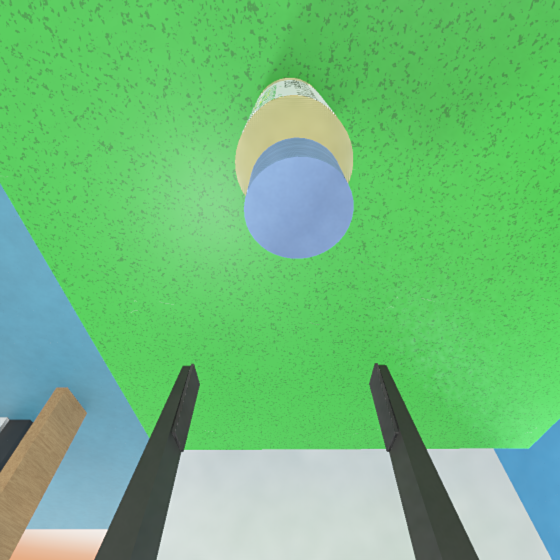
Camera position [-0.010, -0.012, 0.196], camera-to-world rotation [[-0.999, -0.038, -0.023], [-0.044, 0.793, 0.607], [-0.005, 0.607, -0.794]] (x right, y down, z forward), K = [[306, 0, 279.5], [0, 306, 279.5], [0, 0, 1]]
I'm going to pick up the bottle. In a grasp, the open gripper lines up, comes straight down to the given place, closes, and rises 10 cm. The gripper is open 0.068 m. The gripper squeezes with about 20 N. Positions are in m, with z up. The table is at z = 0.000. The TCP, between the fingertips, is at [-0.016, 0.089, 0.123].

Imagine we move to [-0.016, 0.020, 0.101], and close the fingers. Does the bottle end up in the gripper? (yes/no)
yes

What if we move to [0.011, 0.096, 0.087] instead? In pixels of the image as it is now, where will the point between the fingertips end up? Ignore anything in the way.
[228, 317]

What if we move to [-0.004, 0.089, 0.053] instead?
[262, 268]

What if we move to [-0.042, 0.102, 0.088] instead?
[333, 331]

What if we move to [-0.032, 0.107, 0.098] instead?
[315, 352]
